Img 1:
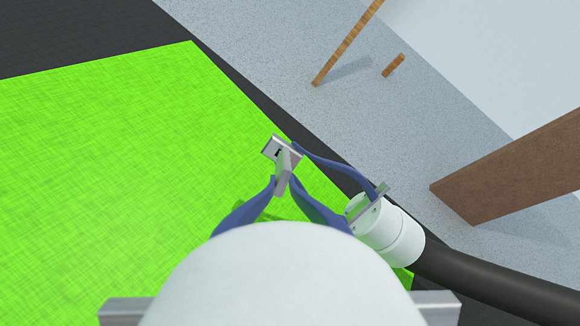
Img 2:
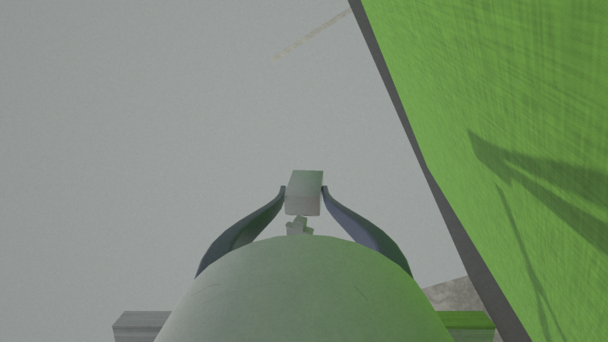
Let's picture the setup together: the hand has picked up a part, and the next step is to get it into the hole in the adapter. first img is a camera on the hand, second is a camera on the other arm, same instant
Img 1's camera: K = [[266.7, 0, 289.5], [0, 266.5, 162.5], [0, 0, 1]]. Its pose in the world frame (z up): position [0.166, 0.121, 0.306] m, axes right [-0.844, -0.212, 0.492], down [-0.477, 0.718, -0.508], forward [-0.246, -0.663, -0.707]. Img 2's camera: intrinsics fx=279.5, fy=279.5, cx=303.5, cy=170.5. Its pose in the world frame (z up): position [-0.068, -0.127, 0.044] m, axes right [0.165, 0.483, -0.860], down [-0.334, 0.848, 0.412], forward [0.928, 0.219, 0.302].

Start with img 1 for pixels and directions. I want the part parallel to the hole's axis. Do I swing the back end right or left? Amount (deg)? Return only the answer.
2° left
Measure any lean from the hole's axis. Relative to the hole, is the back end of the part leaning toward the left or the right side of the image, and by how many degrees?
Toward the right side, 2 degrees
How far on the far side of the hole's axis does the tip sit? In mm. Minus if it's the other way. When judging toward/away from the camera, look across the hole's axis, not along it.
-3.7
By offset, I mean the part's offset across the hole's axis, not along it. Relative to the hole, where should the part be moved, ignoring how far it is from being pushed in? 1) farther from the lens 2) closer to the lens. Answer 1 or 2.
1
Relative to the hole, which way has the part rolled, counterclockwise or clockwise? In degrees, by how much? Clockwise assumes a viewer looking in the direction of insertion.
Can't tell exactly from this view: somewhere between 6° counterclockwise and 36° counterclockwise. I'd look again from closer, or from another side.
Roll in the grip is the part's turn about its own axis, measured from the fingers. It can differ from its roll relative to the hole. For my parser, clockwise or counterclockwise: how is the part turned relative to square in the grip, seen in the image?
clockwise
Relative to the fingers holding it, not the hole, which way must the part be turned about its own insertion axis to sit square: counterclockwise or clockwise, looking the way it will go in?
Counterclockwise
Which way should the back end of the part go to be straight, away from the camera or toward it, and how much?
Away from the camera, 5 degrees.
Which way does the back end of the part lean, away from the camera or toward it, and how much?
Toward the camera, 5 degrees.
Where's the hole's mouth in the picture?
(280, 154)
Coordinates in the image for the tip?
(282, 156)
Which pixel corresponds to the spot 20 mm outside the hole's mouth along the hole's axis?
(279, 160)
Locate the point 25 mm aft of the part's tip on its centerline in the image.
(282, 162)
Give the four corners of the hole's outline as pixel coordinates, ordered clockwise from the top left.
(279, 148), (286, 153), (281, 160), (274, 155)
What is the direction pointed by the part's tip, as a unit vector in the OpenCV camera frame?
[-0.03, -0.26, 0.97]
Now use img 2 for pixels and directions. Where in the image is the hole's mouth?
(305, 200)
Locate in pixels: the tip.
(300, 219)
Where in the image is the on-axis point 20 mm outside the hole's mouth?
(306, 223)
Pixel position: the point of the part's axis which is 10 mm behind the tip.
(299, 229)
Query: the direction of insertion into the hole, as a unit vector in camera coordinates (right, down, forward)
[-0.02, -0.91, -0.42]
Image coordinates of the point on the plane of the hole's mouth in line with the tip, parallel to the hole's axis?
(299, 200)
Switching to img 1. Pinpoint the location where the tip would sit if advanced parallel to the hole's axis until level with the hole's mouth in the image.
(282, 151)
